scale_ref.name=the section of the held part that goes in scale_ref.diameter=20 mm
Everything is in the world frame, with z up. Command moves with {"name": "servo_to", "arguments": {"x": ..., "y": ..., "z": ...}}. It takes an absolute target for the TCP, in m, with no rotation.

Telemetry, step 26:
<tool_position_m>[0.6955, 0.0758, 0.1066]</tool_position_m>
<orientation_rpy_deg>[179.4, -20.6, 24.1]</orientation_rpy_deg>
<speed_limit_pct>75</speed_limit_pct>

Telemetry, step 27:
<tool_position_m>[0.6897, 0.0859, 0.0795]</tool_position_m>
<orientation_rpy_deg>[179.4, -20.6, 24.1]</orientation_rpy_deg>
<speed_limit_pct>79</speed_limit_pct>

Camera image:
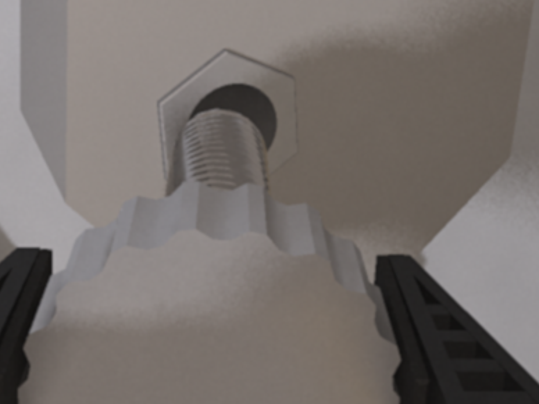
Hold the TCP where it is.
{"name": "servo_to", "arguments": {"x": 0.6897, "y": 0.0859, "z": 0.0795}}

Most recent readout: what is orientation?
[179.4, -20.6, 24.1]

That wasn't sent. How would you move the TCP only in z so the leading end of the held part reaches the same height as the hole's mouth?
{"name": "servo_to", "arguments": {"x": 0.6897, "y": 0.0859, "z": 0.0762}}
